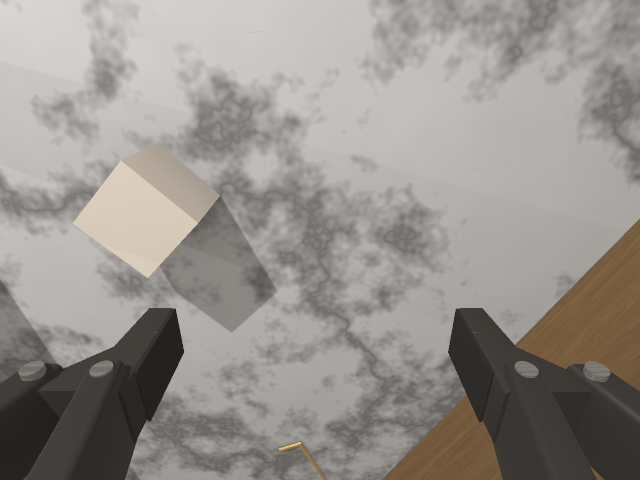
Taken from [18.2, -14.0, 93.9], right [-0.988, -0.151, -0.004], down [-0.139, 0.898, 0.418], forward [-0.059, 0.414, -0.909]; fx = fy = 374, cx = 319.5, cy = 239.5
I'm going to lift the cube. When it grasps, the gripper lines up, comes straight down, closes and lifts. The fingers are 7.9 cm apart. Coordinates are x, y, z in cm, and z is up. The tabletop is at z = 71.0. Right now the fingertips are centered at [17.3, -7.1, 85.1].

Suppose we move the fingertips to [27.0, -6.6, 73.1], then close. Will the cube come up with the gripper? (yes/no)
no

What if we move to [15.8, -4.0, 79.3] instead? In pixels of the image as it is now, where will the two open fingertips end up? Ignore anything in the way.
[255, 308] and [424, 308]

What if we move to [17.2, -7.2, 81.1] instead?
[219, 264] and [422, 264]
